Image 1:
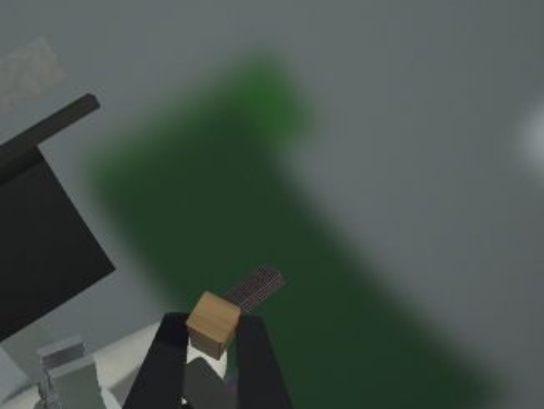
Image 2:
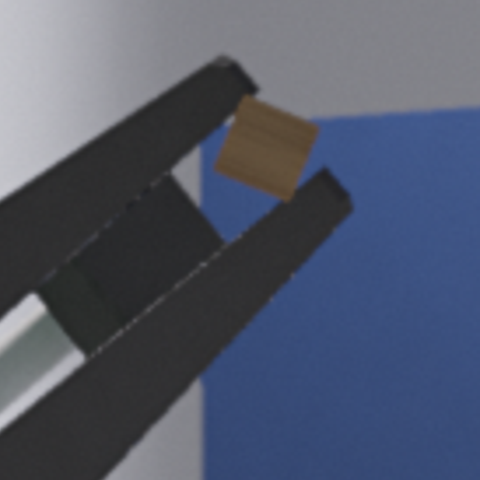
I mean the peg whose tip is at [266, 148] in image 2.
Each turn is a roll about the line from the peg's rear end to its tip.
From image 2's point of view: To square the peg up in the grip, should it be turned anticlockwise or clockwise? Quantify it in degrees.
27° clockwise

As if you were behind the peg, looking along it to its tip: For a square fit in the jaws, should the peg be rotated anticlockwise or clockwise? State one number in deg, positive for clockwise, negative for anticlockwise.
-27

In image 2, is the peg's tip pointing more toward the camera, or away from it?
toward
